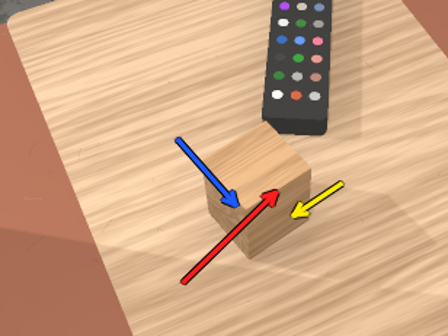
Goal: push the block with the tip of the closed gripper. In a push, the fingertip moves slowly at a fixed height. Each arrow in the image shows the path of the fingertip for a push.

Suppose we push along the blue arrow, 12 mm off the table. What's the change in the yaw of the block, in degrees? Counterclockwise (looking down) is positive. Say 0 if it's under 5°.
51
